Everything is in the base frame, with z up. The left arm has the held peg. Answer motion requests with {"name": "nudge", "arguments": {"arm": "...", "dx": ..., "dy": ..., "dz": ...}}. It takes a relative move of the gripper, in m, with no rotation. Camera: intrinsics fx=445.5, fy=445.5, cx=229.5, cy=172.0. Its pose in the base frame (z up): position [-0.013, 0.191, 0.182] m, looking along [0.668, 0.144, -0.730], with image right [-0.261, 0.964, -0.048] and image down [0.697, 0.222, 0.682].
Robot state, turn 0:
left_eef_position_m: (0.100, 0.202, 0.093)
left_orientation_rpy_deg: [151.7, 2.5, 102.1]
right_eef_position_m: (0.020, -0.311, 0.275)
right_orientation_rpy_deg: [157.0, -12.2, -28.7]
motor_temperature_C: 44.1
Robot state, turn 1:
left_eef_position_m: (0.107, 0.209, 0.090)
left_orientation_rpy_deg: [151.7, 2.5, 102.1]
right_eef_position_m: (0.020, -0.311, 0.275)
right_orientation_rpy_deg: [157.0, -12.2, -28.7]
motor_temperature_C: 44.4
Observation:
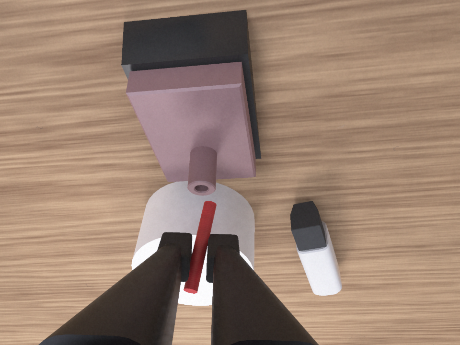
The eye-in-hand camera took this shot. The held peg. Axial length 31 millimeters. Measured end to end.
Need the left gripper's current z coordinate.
0.090
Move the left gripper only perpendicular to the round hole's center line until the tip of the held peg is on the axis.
{"name": "nudge", "arguments": {"arm": "left", "dx": 0.001, "dy": -0.003, "dz": 0.000}}
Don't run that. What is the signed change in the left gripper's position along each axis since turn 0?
(0.007, 0.007, -0.003)
